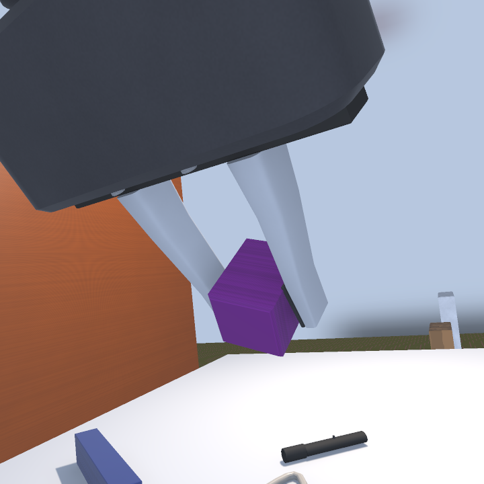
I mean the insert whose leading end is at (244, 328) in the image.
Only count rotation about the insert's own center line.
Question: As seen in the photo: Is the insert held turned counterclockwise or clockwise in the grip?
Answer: Clockwise
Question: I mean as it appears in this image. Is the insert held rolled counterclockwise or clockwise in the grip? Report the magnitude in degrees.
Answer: 19° clockwise
